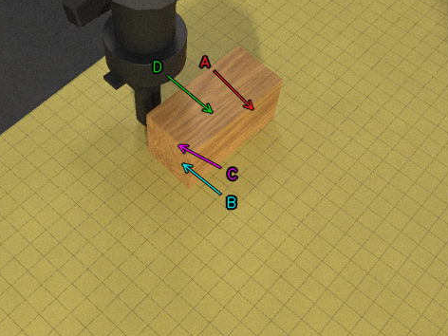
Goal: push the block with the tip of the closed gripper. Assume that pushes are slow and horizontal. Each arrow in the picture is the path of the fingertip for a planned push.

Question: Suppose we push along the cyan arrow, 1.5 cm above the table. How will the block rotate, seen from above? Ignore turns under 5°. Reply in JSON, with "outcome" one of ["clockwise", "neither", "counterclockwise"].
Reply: {"outcome": "clockwise"}

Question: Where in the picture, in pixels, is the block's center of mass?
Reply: (214, 116)

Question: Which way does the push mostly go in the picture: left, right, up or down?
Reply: left

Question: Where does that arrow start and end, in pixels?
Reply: From (220, 194) to (183, 164)
